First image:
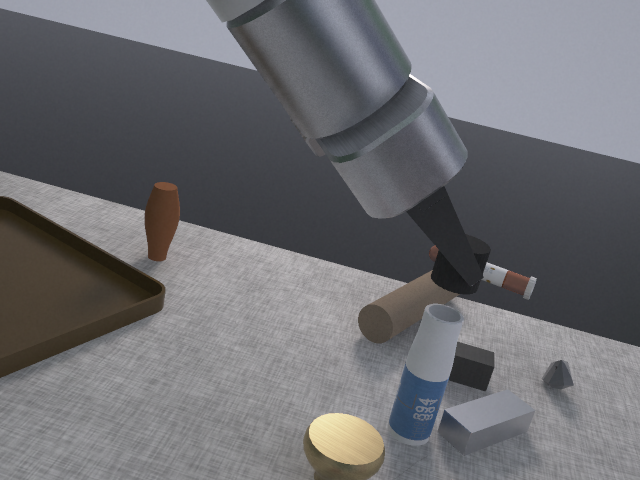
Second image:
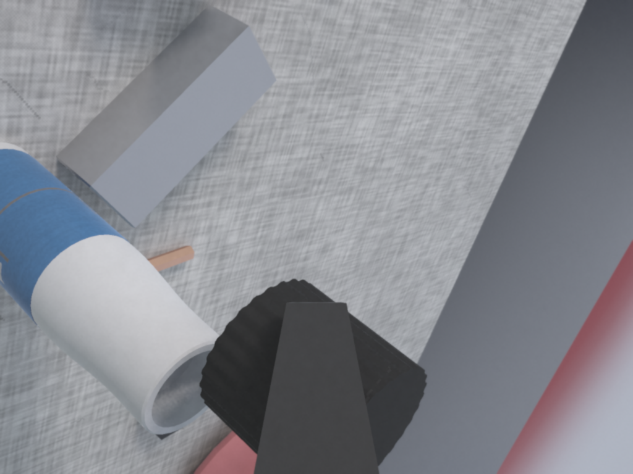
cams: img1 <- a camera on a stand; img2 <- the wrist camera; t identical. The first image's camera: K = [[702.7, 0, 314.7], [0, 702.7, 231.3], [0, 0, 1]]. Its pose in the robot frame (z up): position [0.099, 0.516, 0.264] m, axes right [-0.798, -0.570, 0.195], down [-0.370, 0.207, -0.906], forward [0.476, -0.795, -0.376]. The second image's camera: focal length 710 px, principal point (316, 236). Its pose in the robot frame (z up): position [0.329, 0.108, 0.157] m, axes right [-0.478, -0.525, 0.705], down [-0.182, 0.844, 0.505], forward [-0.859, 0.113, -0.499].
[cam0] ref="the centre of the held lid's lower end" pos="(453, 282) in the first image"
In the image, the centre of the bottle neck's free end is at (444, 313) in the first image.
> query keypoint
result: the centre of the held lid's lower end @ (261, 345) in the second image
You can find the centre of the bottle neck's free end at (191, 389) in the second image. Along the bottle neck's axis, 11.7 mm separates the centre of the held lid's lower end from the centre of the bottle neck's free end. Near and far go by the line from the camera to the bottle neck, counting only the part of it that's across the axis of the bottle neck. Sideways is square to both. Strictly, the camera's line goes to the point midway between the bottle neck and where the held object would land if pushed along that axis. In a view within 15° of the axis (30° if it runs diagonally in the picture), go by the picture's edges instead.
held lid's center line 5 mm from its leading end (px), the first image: (456, 275)
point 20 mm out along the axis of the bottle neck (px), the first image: (454, 282)
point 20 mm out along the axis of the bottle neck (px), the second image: (258, 455)
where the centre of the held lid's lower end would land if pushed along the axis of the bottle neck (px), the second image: (220, 309)
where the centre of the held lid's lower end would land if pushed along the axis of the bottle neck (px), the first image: (448, 299)

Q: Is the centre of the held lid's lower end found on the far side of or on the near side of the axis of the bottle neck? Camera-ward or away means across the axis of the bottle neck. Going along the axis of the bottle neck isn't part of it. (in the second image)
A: near side

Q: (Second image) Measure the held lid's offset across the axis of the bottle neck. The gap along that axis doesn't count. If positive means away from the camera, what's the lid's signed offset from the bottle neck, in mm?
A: -12.5 mm
